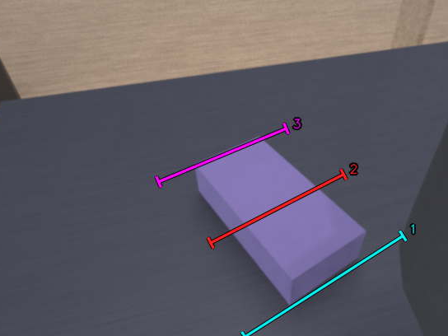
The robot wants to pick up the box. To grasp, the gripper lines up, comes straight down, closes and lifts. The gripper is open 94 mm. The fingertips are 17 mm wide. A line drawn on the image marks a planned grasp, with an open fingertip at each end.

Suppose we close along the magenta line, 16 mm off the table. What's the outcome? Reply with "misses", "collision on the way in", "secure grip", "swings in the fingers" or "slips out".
secure grip
